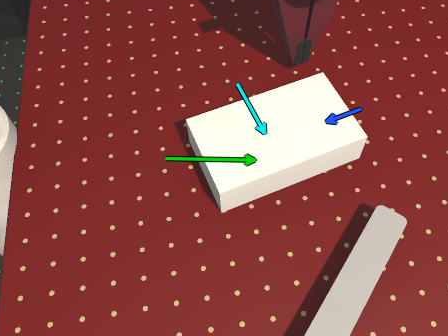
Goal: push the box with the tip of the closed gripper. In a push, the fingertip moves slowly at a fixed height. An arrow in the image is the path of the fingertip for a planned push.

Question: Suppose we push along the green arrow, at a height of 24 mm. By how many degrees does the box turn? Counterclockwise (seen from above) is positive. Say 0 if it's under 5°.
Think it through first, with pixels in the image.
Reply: The push goes from [166, 158] to [254, 160].
In the image, it goes mostly right.
The center of mass is at [274, 139]. Projected to the push's height, it's at [275, 134].
The push's line passes below the center of mass.
Pushing right, below the center of mass, turns it counterclockwise.
Answer: 12
